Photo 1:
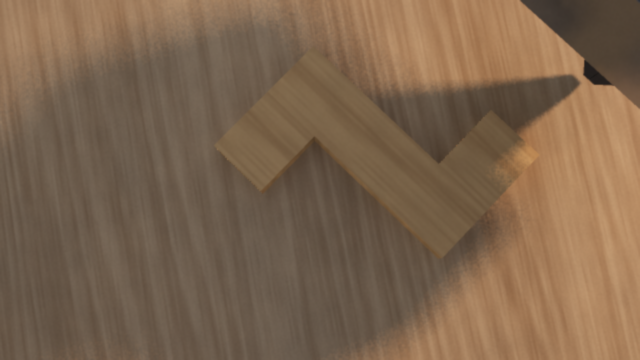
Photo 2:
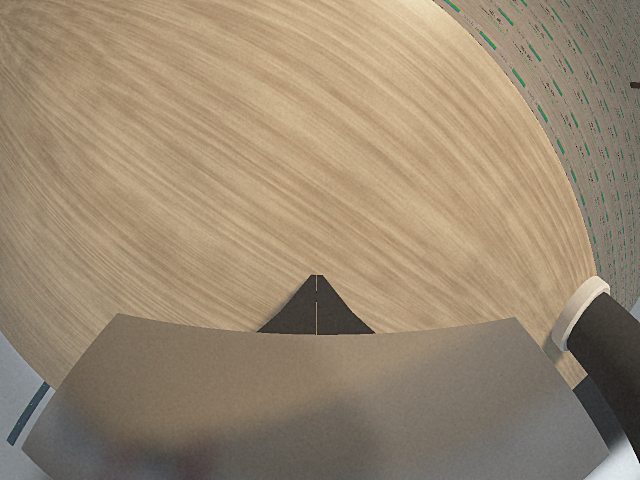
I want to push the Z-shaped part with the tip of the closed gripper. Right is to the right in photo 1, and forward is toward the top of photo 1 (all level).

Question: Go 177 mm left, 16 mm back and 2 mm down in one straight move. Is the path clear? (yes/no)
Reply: no
